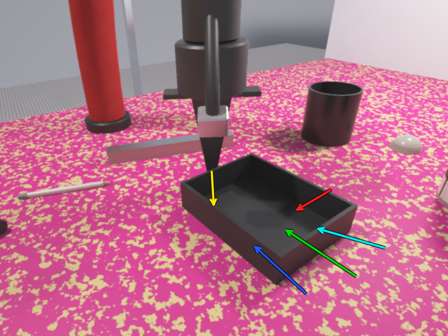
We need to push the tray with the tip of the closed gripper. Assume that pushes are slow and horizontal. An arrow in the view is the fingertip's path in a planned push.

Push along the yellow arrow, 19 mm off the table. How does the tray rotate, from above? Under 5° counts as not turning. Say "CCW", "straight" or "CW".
CCW
